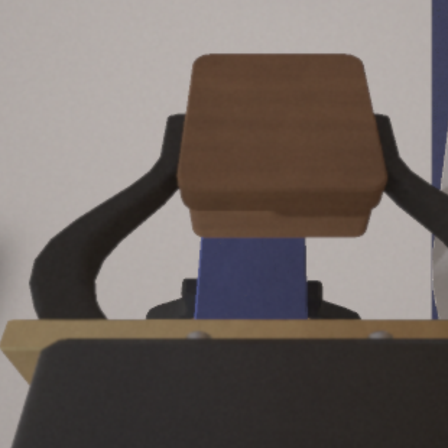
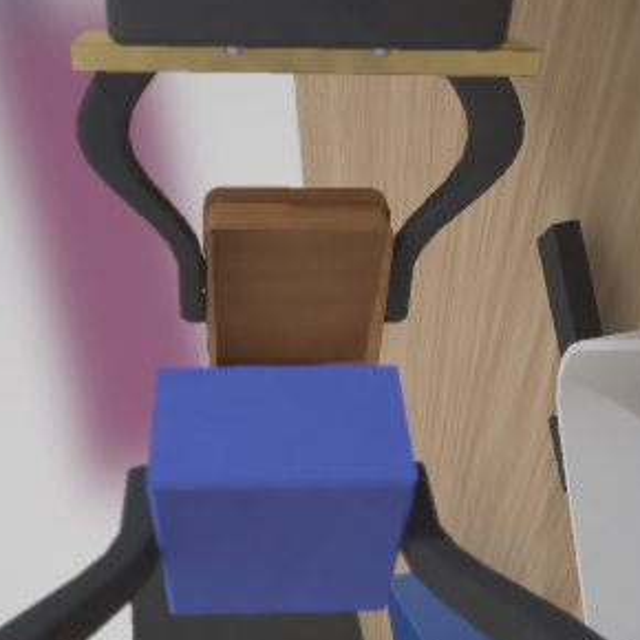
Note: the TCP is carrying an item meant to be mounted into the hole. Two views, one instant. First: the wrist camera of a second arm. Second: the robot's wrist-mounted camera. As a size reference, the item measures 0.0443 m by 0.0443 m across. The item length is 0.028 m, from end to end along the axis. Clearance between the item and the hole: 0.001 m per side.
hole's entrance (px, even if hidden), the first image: (277, 167)
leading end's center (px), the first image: (251, 285)
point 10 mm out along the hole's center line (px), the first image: (277, 186)
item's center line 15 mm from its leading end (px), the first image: (252, 293)
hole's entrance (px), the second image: (297, 310)
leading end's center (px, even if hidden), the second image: (275, 440)
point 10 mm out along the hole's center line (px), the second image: (299, 327)
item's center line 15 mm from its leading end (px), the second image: (277, 499)
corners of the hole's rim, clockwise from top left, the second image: (212, 229), (388, 230), (371, 380), (215, 380)
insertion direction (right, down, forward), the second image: [-0.03, -0.61, 0.79]
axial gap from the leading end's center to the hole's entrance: 69 mm
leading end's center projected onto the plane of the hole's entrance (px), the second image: (265, 292)
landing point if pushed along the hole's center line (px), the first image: (249, 181)

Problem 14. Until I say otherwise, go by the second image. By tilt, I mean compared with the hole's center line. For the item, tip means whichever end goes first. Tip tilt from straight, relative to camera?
13° toward the camera.

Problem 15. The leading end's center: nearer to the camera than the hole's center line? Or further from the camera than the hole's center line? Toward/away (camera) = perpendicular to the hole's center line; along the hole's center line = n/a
nearer

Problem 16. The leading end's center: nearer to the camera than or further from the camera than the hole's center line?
nearer

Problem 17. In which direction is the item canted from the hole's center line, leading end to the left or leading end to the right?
right

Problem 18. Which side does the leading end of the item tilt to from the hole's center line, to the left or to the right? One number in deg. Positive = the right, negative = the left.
2

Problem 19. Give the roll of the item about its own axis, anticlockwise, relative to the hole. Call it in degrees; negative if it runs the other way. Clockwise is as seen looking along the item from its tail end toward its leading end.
1

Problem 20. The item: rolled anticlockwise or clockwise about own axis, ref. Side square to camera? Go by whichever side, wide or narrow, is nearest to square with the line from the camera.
clockwise

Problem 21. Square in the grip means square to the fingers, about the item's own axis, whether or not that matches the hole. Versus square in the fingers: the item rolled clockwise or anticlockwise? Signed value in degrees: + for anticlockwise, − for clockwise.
0

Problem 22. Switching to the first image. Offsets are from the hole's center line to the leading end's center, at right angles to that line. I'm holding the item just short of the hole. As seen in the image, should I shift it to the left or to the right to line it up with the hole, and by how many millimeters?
To the right, 9 mm

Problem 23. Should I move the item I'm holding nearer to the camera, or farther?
I should move it farther.
